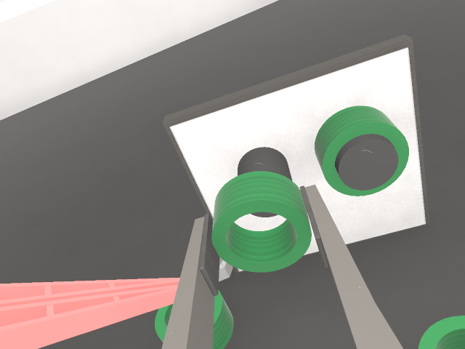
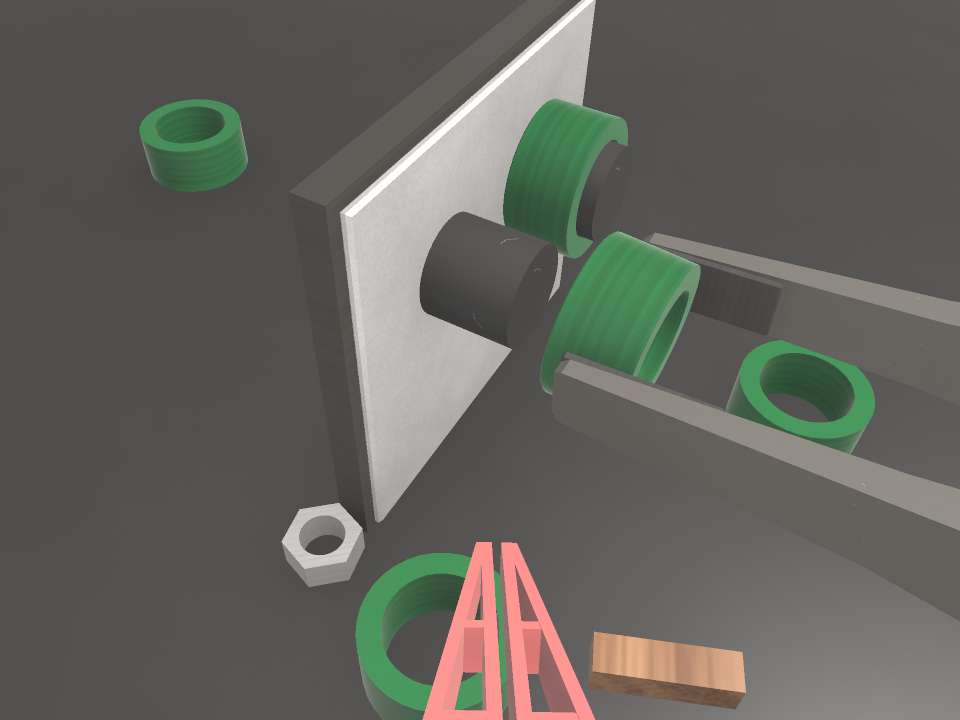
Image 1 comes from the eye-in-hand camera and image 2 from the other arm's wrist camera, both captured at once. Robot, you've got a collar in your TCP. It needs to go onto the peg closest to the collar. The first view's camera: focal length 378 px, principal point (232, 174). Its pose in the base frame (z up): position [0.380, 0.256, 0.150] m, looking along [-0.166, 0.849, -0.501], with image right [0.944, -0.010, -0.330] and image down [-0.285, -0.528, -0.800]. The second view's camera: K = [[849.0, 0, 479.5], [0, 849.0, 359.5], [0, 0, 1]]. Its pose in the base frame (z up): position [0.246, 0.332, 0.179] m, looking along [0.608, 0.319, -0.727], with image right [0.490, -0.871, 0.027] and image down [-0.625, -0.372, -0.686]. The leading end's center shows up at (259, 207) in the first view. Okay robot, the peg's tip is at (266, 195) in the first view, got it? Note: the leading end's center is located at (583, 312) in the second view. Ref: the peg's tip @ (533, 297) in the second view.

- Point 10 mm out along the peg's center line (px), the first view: (268, 210)
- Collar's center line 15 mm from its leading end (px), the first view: (261, 235)
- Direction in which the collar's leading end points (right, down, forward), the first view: [0.02, -0.57, 0.82]
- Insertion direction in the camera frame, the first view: [-0.01, -0.53, 0.85]
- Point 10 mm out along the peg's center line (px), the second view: (577, 314)
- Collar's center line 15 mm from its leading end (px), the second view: (652, 344)
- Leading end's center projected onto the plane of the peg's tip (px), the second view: (528, 291)
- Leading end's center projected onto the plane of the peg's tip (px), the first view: (257, 189)

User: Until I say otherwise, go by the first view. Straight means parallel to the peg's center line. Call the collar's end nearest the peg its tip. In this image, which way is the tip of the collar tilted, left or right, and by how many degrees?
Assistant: Right, 2.0 degrees

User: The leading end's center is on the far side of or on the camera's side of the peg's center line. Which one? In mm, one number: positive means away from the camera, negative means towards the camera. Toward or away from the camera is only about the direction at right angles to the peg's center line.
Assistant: -3

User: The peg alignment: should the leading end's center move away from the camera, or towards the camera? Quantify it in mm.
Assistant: Away, 3 mm

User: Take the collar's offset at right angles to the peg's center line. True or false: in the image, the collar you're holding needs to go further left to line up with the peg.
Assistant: False

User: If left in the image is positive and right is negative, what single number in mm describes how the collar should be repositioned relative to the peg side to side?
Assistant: -4 mm

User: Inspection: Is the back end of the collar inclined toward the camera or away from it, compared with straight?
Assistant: The back end is inclined 2.8° away from the camera.

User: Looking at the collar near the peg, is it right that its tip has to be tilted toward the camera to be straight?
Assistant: No

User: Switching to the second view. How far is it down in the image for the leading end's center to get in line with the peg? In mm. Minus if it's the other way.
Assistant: 1

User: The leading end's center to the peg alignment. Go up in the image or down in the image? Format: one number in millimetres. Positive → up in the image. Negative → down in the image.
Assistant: -1

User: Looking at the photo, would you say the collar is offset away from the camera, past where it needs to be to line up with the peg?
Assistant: No

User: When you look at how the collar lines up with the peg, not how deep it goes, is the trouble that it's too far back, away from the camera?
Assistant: No
